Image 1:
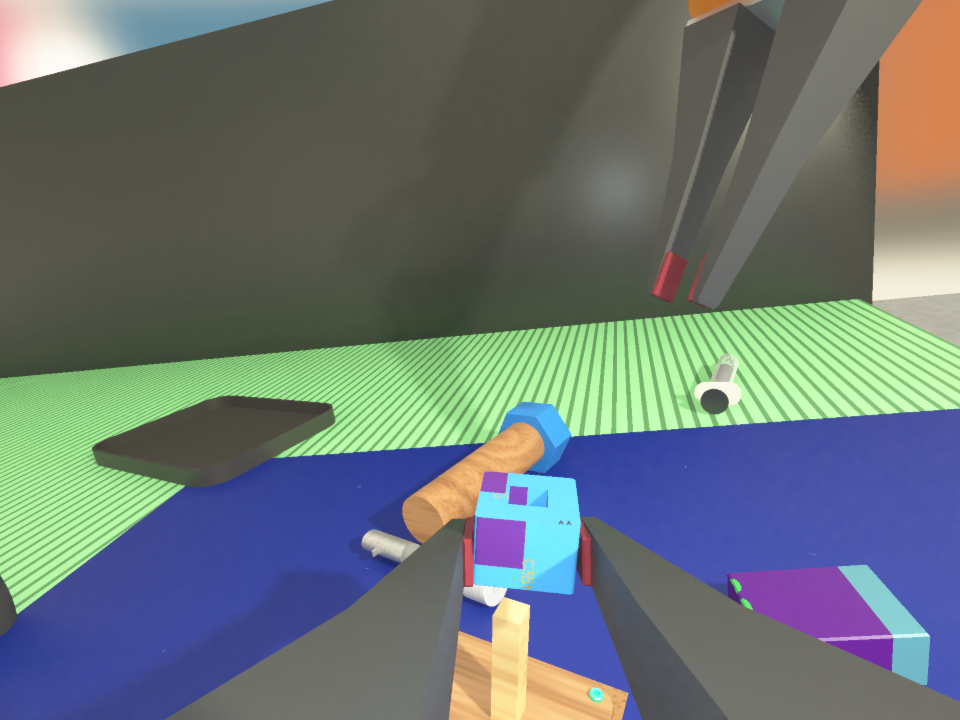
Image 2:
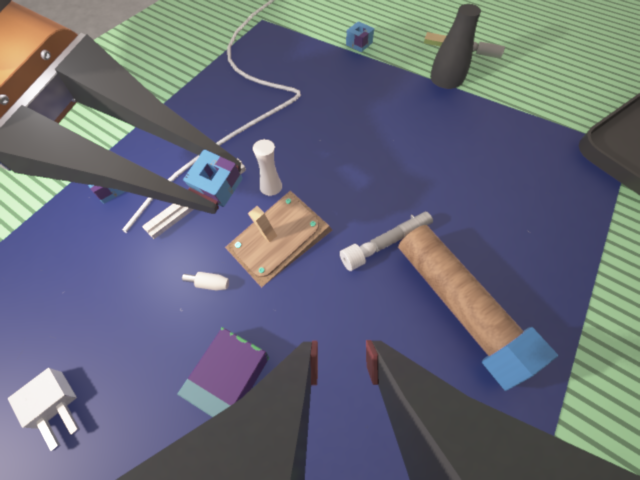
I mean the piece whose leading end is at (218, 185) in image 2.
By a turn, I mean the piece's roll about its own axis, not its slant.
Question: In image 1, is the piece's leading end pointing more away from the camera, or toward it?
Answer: away

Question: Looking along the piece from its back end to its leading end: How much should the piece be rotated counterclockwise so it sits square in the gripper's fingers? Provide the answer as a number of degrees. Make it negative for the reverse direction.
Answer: 5

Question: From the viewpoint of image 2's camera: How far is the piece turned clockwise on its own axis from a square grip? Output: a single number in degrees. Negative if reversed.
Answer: 5

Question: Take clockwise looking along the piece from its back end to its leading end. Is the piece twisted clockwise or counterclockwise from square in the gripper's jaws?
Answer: clockwise
